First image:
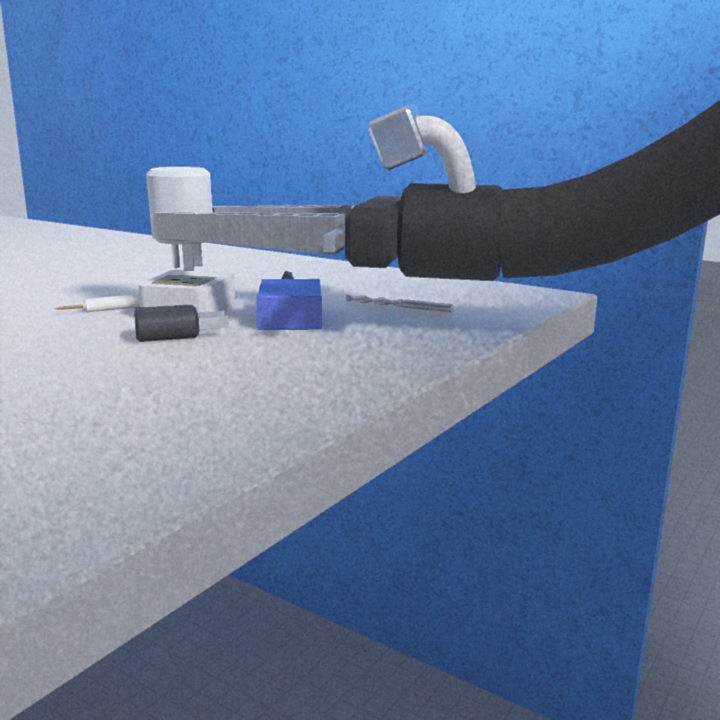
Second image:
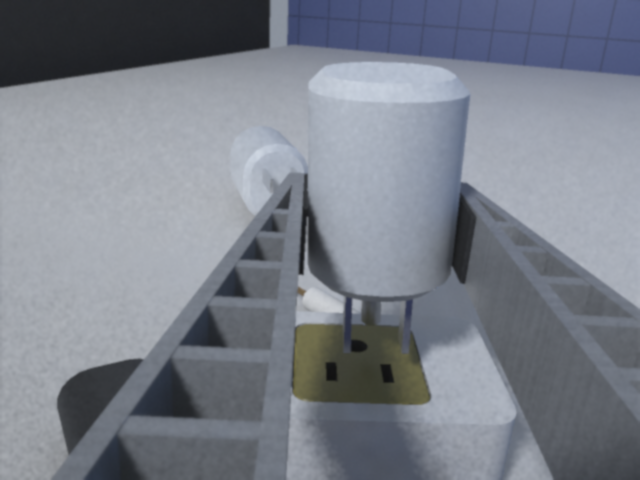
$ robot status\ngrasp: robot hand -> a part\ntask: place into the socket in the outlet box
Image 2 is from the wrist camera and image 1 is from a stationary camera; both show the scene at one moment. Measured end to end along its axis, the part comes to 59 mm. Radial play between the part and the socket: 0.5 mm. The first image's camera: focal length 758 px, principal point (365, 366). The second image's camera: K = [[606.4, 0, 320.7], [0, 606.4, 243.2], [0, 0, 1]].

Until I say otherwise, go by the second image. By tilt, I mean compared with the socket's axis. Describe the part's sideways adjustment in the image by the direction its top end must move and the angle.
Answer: Right, 2.0°
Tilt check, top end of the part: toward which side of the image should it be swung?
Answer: Right
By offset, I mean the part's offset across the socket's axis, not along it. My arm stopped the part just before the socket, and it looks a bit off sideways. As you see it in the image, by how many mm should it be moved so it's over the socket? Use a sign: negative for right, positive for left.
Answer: +2.9 mm
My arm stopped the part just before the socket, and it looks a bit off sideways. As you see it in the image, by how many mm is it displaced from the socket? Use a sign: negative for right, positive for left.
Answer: -2.9 mm
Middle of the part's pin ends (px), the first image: (185, 268)
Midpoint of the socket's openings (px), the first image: (184, 280)
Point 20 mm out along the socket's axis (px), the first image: (182, 247)
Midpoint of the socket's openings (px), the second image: (357, 359)
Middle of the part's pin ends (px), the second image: (372, 334)
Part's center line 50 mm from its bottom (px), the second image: (384, 117)
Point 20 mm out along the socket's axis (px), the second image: (364, 283)
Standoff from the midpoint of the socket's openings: 7.0 mm
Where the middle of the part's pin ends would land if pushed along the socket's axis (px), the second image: (370, 360)
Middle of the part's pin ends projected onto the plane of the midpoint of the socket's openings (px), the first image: (186, 279)
